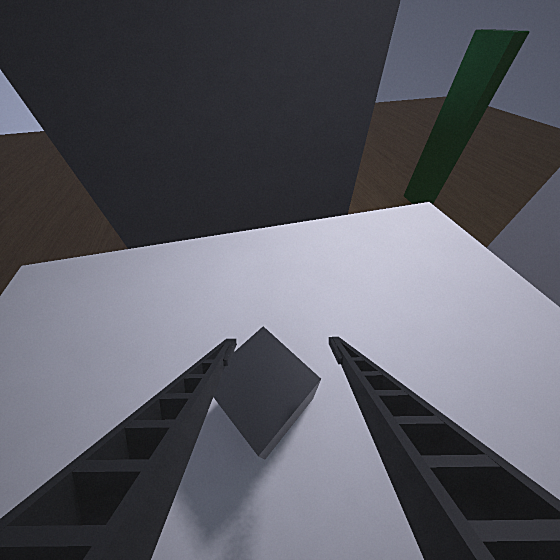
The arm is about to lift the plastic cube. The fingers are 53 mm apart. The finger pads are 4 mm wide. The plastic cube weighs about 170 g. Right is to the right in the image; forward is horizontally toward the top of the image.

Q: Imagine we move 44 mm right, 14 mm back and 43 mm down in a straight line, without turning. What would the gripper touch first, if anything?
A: The plastic cube
